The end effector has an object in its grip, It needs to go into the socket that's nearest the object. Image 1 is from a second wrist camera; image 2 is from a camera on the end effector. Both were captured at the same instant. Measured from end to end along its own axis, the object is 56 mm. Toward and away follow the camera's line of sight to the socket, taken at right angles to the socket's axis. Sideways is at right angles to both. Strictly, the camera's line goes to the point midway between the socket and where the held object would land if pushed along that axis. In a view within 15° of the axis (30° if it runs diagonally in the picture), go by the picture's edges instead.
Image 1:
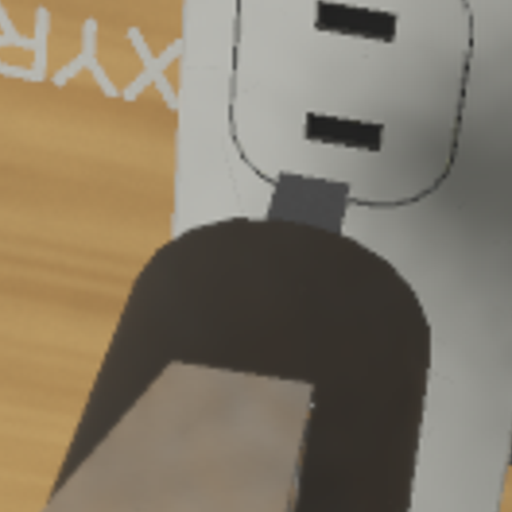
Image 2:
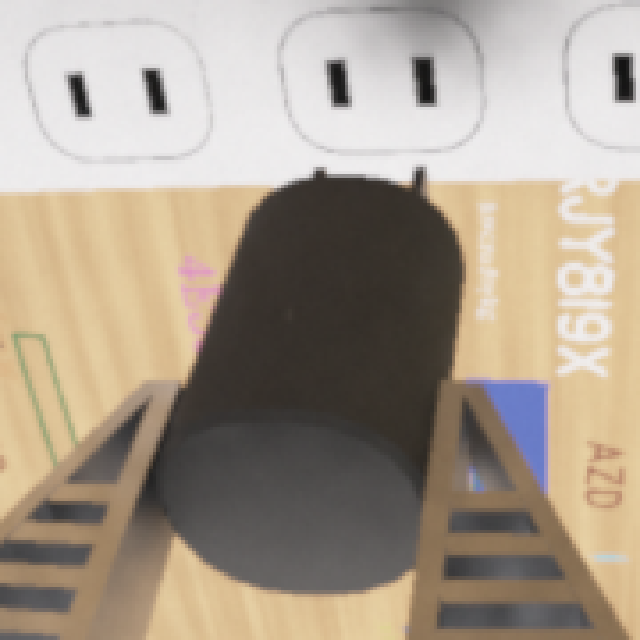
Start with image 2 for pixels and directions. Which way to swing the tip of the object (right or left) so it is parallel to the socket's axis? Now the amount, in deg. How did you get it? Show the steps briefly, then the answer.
Tip at [373, 185]
50 mm back along its center line: [302, 468]
If it were straight, that would be at [292, 468]
The difference has a component of 9.6 px right
At about 10.43 px/mm, that's 9.6 / 10.43 = 0.9 mm
Its tail end leans asin(0.9 / 50) = 1° that way, so its tip points left
Answer: right, 1°
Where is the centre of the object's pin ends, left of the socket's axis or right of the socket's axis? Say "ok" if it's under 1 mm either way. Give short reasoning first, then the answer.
Tip at [373, 185], socket at [381, 83]
Gap along the axis ≈ 27.2 mm
Pushed straight in, it lands at [404, 83]
Its miss has a component of 22.2 px right
Scale that way ≈ 6.92 px/mm
Offset = 22.2 / 6.92 = 3.2 mm
Answer: right
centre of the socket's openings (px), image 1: [349, 78]
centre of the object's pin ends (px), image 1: [307, 241]
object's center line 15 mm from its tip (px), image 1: [283, 336]
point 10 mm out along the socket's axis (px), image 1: [337, 122]
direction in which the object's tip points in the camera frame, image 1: [-0.02, -0.61, 0.80]
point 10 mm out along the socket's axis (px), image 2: [369, 117]
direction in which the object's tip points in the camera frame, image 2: [-0.02, -0.61, 0.80]
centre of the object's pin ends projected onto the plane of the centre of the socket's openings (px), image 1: [344, 106]
